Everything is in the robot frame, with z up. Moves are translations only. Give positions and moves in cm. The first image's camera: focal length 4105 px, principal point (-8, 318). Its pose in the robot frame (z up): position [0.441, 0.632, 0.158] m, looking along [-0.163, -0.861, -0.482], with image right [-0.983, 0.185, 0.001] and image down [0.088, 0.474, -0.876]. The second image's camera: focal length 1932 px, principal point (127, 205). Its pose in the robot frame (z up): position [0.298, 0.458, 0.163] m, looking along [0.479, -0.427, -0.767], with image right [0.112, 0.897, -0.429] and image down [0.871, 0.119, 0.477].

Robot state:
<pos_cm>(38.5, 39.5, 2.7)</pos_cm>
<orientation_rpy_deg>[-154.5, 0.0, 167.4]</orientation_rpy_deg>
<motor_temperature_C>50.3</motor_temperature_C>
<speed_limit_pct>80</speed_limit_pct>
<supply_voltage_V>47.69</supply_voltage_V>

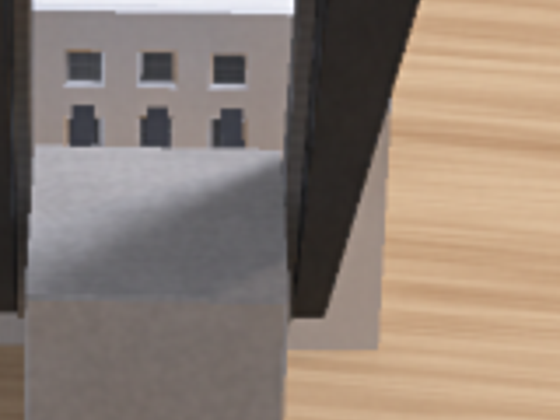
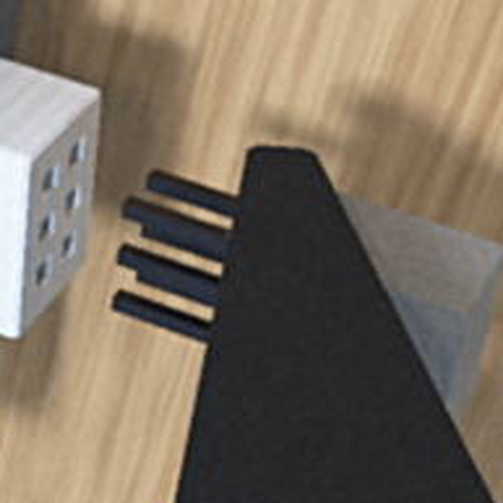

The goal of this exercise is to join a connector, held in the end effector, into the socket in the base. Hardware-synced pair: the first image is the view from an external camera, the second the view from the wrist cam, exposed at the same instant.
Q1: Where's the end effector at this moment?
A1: (38.5, 39.5, 2.7)

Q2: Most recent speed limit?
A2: 80%
